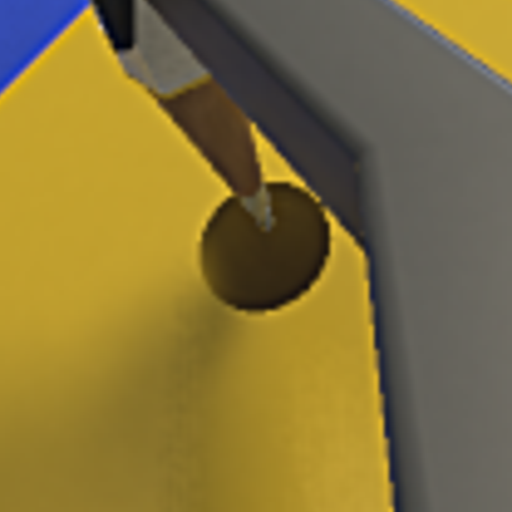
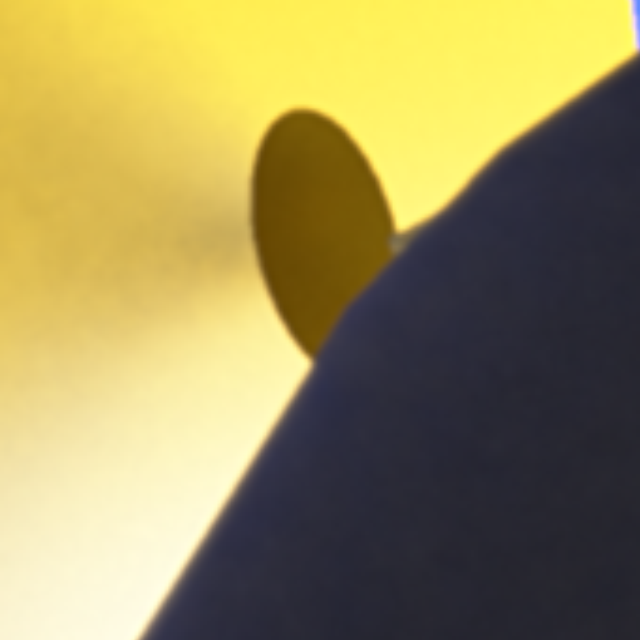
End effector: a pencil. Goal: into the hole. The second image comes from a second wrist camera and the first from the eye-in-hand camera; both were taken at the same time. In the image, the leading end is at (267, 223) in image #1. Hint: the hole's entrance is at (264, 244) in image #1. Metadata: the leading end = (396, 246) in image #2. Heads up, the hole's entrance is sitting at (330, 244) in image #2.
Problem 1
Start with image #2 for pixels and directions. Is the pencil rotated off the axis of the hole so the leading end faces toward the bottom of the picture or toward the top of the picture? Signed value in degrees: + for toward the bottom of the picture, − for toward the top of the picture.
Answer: 5
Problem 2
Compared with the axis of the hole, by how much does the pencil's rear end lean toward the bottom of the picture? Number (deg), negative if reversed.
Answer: -5
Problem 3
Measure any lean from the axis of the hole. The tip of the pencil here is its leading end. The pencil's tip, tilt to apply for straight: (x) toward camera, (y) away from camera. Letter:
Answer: y
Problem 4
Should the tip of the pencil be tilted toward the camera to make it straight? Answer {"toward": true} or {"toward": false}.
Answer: {"toward": false}
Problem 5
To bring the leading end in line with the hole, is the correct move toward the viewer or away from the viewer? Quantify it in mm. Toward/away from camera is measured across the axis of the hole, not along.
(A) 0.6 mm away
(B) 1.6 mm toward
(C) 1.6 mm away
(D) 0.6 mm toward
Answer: D
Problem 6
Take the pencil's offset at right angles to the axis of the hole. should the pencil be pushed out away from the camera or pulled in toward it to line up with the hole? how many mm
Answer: pulled in toward the camera, 0.6 mm
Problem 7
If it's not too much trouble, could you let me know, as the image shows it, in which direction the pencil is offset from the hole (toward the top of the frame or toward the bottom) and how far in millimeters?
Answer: Toward the bottom of the frame, 0.8 mm
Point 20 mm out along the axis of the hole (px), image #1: (200, 101)
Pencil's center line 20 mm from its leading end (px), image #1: (188, 65)
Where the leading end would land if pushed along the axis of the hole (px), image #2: (342, 260)
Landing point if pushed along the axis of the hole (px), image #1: (275, 240)
